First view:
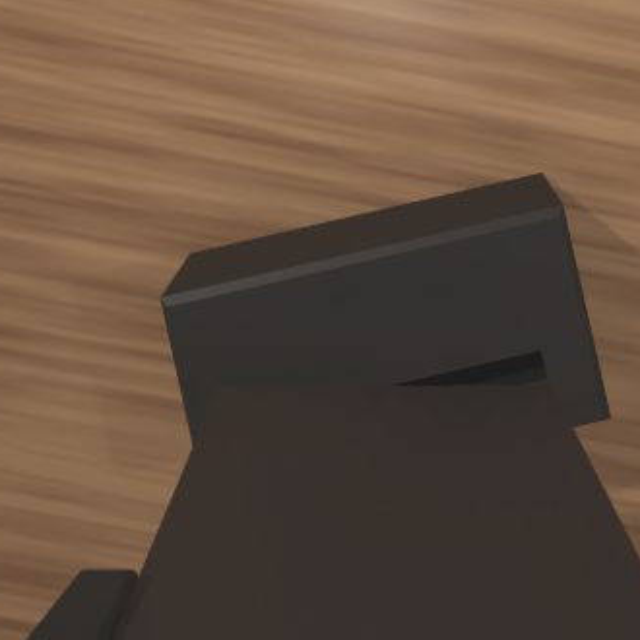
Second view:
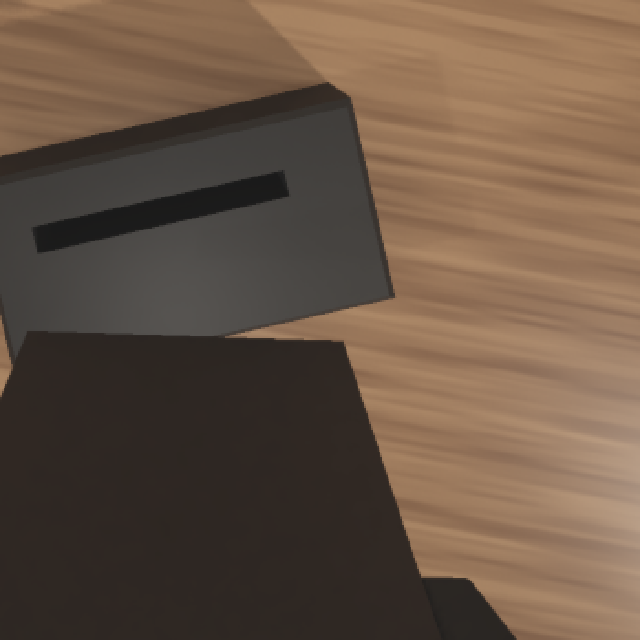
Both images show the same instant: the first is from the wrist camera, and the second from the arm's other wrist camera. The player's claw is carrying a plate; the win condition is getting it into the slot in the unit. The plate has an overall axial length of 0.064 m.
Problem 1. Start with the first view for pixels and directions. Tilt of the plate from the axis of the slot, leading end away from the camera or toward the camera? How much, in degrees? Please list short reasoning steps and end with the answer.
If it were straight, the plate would be seen about 31° from end-on
It's seen about 25° from end-on
Its rear end leans 31 - 25 = 6° toward the camera, so its leading end points away from the camera
Answer: Away, 6°

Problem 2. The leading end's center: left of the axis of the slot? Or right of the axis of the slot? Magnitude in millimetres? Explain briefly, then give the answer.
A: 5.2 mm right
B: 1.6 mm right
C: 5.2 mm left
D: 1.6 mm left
Leading end at (385, 403), slot at (410, 395)
Gap along the axis ≈ 31.7 mm
Pushed straight in, it lands at (387, 320)
Its miss has a component of 22.5 px left
Scale that way ≈ 4.33 px/mm
Offset = 22.5 / 4.33 = 5.2 mm
Answer: C

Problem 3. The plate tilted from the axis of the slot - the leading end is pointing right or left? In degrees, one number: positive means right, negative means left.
-2

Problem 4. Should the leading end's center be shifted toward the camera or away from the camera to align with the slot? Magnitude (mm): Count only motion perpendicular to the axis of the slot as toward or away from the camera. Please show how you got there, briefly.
The first view: leading end at (385, 403), slot at (410, 395)
The second view: leading end at (184, 350), slot at (160, 211)
Let g be the gap along the axis, d the offset away from the first view's camera, and s the offset to the right in the first view
s ≈ -5.2 mm
In the first view it looks 1.1 mm out along the axis: 0.51 g + 0.86 d + 0.02 s = 1.1
In the second view it looks 26.0 mm out along the axis: 0.31 g - 0.95 d + 0.07 s = 26.0
Solving: g = 31.7 mm, d = -17.4 mm
Answer: Away, 17.4 mm

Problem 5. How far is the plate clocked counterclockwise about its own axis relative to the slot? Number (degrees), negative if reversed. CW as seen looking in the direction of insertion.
-14
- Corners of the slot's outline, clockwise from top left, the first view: (273, 413), (541, 350), (547, 378), (279, 441)
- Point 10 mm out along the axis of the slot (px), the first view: (411, 423)
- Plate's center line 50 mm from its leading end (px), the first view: (395, 606)
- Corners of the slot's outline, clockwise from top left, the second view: (31, 227), (283, 170), (289, 196), (37, 253)
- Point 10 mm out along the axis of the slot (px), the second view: (160, 226)
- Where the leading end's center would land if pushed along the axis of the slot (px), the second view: (182, 282)

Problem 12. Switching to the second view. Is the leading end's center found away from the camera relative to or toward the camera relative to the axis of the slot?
Away

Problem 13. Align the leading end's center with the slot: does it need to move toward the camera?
Yes
